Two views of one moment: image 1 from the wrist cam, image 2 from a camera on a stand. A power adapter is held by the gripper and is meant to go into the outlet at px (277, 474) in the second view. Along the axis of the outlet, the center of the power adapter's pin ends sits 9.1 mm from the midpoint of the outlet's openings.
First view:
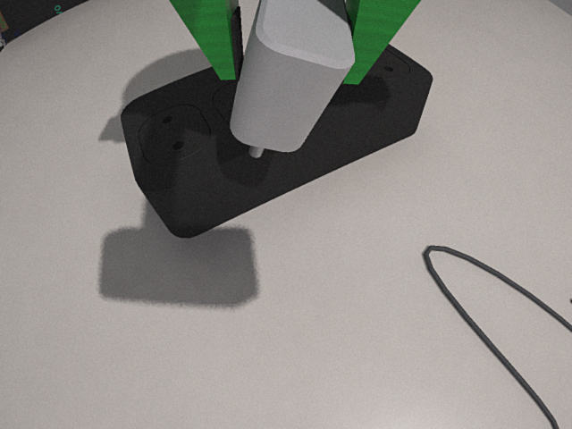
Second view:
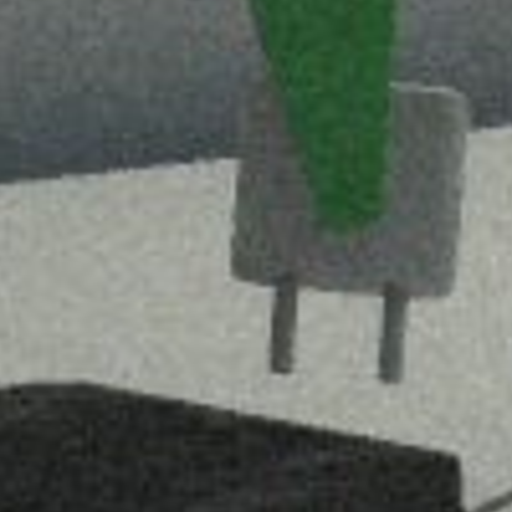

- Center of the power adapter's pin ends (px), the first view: [257, 129]
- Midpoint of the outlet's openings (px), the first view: [172, 131]
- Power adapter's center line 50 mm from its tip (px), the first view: [308, 5]
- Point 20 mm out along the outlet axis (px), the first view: [156, 93]
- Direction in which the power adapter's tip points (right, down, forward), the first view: [-0.28, 0.33, 0.90]
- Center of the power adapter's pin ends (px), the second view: [334, 377]
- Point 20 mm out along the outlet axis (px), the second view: [266, 353]
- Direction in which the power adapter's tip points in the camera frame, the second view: [-0.07, 1.00, -0.07]
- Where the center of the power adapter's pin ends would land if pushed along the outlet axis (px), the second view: [339, 429]
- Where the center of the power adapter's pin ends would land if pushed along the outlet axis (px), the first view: [260, 148]

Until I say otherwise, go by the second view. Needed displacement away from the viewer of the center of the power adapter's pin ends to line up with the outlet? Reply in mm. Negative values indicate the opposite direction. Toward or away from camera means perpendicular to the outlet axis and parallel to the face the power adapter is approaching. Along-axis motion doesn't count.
-37.6

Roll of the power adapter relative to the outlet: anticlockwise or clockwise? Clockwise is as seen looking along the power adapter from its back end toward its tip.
Clockwise

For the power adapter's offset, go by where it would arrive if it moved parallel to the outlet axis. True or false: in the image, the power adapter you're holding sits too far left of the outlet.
False

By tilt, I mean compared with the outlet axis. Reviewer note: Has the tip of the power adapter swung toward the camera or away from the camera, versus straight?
The tip has swung 20° toward the camera.

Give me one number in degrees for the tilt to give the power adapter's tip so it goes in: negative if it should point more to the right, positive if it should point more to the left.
-9°
